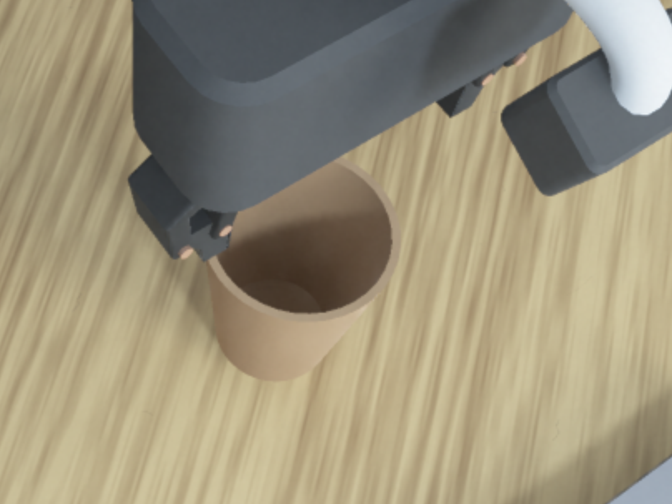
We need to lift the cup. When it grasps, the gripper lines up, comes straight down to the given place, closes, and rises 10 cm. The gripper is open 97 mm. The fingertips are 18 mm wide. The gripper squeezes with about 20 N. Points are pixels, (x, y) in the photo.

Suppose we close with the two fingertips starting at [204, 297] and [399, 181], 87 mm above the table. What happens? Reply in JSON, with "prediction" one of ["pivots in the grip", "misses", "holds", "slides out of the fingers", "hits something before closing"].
{"prediction": "holds"}
